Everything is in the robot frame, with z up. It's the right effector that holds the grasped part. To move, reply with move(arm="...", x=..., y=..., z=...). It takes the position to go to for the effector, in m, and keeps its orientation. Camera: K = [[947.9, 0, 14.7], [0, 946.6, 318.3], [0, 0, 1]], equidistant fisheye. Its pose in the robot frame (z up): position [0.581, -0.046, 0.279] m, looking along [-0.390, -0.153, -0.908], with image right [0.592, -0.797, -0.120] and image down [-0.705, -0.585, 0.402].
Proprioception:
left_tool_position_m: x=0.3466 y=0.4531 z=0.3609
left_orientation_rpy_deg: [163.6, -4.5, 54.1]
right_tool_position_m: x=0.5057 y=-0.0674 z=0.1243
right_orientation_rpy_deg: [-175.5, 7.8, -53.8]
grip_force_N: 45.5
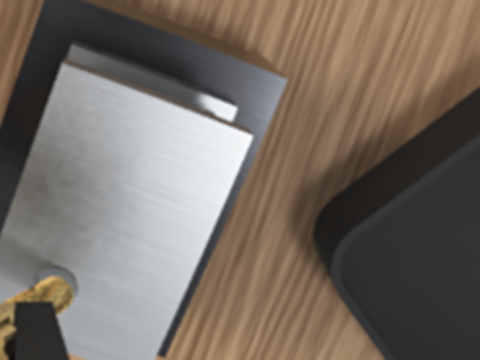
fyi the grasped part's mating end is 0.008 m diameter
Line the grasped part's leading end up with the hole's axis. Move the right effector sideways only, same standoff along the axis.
move(arm="right", x=0.5045, y=-0.0672, z=0.1243)
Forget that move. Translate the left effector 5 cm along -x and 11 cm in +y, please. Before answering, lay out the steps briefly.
Now at x=0.3466 y=0.4531 z=0.3609
Move by x=-0.0500 y=0.1100 z=0.0000
x: 0.3466 - 0.0500 = 0.2966
y: 0.4531 + 0.1100 = 0.5631
z: 0.3609 + 0.0000 = 0.3609
Answer: move(arm="left", x=0.2966, y=0.5631, z=0.3609)
